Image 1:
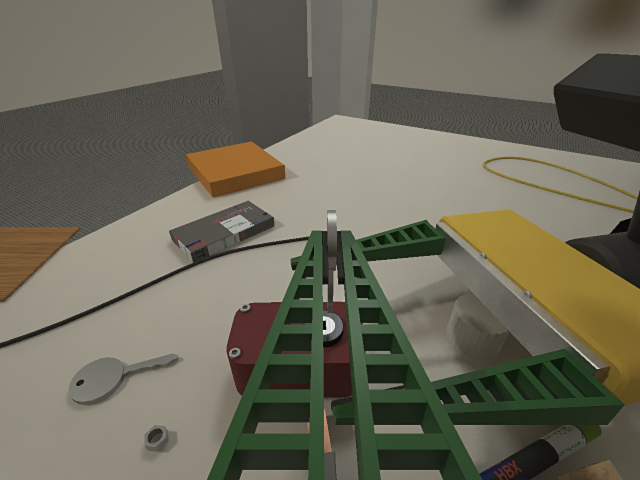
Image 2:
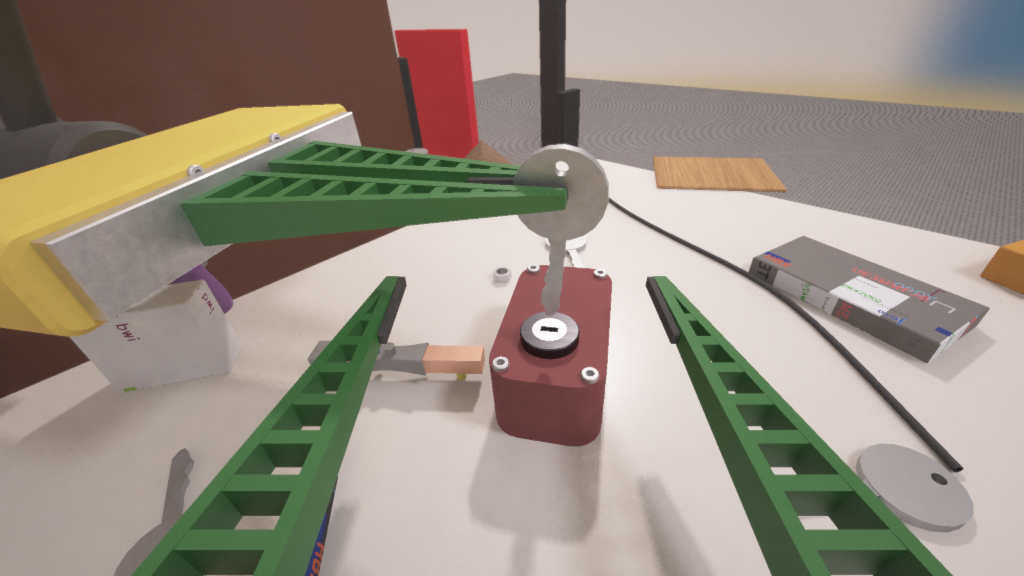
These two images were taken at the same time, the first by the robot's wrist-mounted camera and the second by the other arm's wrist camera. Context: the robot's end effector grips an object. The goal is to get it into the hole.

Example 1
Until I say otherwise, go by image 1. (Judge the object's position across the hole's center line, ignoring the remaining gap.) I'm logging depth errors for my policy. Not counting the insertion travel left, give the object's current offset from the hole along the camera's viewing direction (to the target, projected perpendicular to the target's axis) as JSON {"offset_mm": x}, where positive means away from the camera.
{"offset_mm": 1}
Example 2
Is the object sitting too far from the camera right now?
Yes
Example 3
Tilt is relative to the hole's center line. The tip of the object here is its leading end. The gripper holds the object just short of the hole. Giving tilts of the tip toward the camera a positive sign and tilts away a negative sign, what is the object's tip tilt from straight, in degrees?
+4.4°
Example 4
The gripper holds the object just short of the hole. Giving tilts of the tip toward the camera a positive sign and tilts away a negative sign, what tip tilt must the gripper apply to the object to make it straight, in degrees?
-4.4°
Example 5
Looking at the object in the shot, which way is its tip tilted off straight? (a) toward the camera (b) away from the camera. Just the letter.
a
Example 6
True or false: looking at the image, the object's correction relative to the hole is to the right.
False
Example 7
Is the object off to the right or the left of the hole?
It's off to the right.
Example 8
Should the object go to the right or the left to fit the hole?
It should go to the left.
